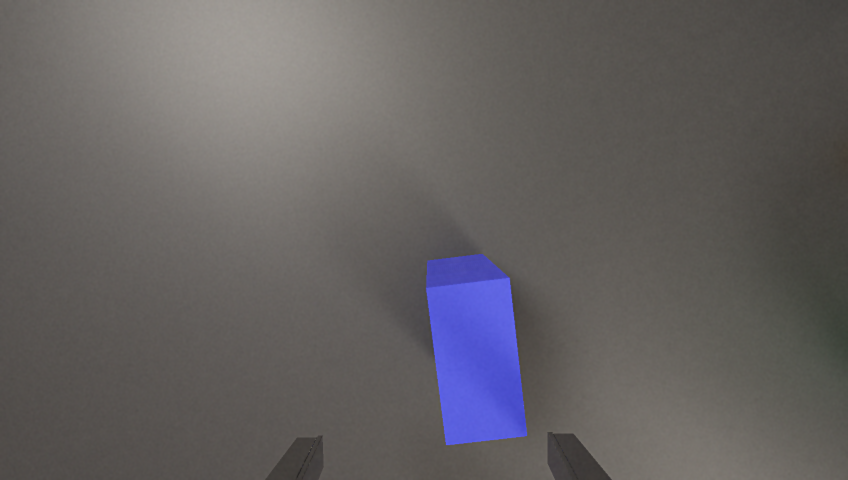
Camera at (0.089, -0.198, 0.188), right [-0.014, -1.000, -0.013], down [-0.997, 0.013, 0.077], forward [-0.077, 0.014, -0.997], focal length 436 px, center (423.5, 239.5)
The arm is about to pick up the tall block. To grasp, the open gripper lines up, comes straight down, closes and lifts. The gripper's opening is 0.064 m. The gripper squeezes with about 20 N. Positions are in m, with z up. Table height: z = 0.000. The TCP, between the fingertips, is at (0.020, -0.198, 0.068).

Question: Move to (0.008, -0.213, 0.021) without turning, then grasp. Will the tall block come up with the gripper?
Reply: No

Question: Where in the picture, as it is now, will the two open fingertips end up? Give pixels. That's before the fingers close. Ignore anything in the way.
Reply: (391, 411) and (553, 408)

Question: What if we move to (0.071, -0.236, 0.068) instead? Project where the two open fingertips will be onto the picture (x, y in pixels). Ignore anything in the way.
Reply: (452, 271) and (685, 266)

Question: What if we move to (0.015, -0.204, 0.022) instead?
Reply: (367, 397) and (530, 394)

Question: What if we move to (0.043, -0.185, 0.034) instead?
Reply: (308, 336) and (485, 333)

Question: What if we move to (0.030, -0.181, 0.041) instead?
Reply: (292, 377) and (476, 374)

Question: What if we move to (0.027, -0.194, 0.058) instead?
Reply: (317, 411) and (525, 408)

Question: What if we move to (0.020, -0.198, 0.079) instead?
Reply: (313, 474) and (558, 470)

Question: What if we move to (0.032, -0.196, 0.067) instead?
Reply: (316, 407) and (540, 403)

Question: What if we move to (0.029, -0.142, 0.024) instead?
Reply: (207, 364) and (371, 361)
